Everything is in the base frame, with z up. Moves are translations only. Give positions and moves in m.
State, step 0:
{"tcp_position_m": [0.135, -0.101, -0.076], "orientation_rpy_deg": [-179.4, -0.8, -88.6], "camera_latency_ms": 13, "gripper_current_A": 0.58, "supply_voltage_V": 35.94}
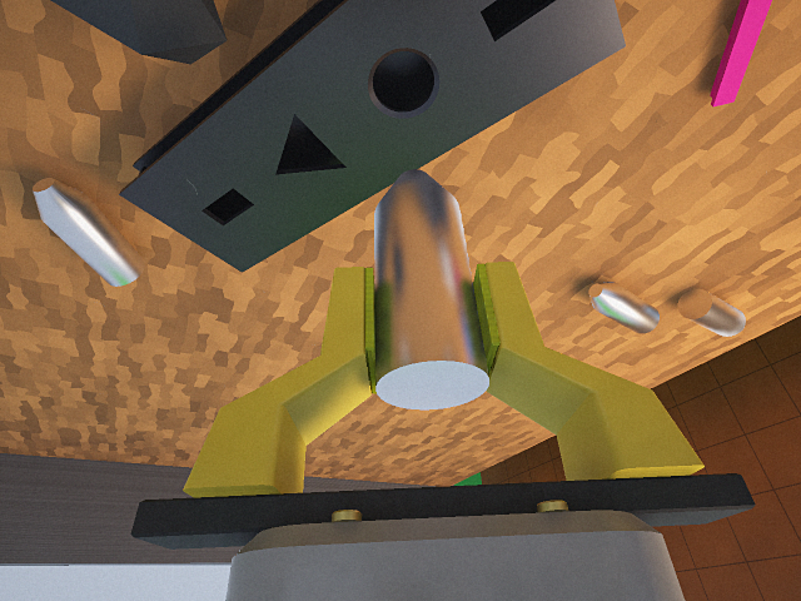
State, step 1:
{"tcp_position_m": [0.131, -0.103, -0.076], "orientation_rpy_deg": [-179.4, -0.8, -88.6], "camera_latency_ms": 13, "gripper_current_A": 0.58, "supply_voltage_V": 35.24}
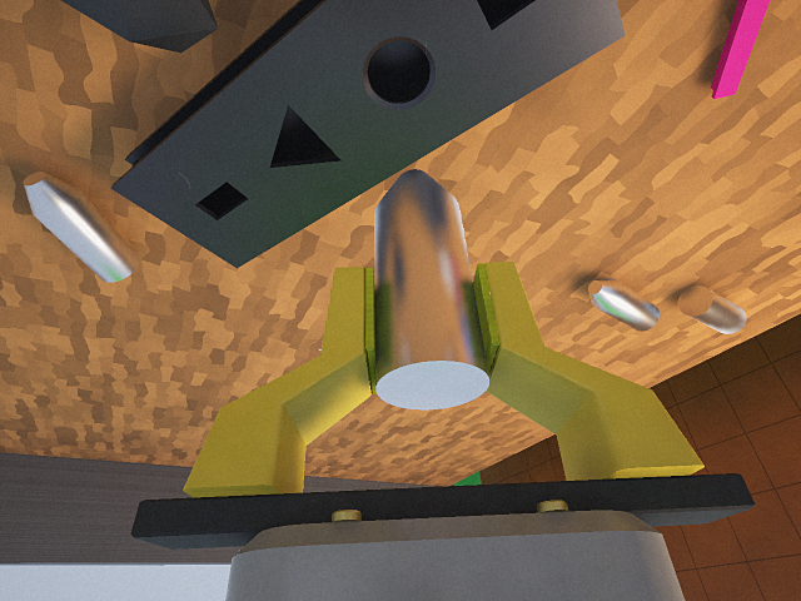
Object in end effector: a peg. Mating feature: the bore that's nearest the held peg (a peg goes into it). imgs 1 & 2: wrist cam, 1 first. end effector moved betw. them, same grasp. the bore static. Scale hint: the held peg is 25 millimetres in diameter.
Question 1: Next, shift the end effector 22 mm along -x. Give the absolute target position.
[0.109, -0.103, -0.076]

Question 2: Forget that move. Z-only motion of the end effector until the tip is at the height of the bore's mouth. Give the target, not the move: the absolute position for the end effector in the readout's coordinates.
[0.131, -0.103, -0.144]

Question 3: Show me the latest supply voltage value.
35.24 V
